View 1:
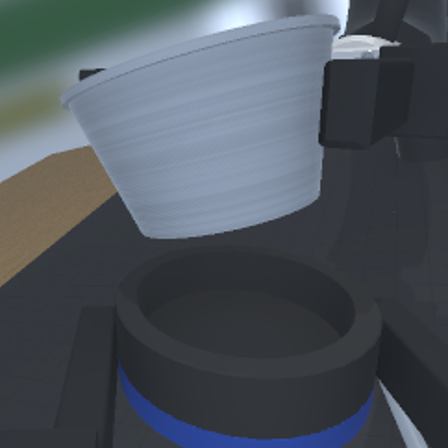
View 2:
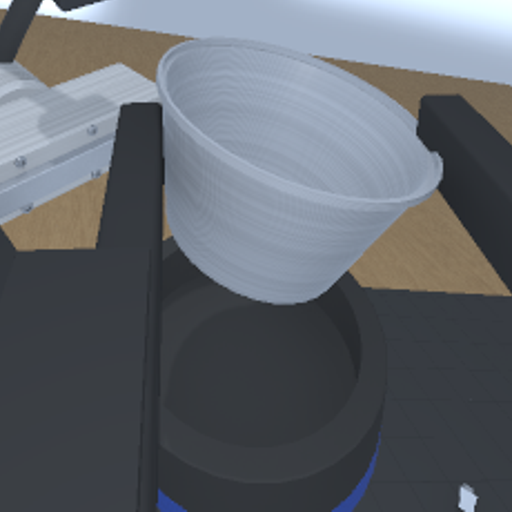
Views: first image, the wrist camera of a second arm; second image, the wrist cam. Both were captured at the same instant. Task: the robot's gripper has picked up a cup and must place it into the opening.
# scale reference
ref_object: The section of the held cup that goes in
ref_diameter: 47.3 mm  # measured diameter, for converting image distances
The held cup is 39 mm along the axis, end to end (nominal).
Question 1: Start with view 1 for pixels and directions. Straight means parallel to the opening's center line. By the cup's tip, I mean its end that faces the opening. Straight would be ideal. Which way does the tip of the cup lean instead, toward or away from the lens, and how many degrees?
Toward the lens, 6°
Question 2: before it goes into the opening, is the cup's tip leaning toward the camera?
yes
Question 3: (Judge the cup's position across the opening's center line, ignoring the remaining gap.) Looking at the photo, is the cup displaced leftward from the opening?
Yes
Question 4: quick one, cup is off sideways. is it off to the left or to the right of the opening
to the left
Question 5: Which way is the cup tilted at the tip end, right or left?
Right
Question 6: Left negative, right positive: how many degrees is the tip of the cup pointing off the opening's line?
14°
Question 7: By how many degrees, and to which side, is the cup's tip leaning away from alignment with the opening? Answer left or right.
14 degrees, right
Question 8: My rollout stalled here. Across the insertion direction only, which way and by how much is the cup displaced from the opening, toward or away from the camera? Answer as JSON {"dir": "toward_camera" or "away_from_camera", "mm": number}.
{"dir": "toward_camera", "mm": 4.0}
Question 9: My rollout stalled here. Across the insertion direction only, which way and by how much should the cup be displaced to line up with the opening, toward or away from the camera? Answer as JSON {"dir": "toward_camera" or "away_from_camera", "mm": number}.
{"dir": "away_from_camera", "mm": 4.0}
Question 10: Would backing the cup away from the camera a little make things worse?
No
